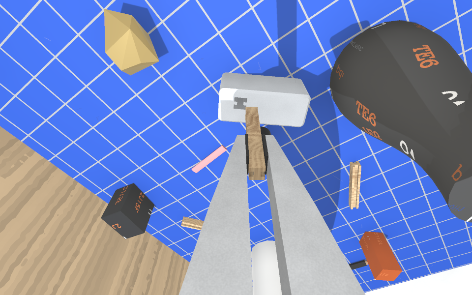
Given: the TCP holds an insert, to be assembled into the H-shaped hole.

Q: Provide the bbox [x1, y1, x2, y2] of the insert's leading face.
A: [245, 106, 257, 117]

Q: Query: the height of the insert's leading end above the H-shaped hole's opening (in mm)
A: 15.1

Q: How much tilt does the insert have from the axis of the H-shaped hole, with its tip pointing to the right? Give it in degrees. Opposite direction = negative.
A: -0.7

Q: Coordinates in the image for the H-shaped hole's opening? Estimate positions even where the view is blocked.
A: (240, 103)

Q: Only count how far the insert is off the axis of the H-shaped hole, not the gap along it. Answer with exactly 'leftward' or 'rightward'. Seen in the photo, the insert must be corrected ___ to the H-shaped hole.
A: leftward

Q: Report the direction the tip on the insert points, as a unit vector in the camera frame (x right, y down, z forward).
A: [0.00, -0.60, 0.80]

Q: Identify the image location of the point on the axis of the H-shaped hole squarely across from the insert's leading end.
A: (240, 111)

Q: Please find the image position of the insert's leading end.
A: (251, 112)

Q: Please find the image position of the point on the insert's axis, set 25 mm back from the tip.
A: (252, 129)

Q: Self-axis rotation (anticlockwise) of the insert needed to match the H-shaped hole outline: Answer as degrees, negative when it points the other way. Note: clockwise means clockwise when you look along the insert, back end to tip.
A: -4.7

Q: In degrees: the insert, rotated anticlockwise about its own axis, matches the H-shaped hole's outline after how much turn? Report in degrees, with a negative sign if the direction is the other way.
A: -4.7

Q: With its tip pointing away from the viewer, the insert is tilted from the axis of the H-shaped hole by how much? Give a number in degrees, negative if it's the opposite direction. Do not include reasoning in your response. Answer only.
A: -1.5

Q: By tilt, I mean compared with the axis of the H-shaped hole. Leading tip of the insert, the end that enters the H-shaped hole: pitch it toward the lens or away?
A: Away

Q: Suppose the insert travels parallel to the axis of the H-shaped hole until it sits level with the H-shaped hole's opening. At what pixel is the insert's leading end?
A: (250, 103)
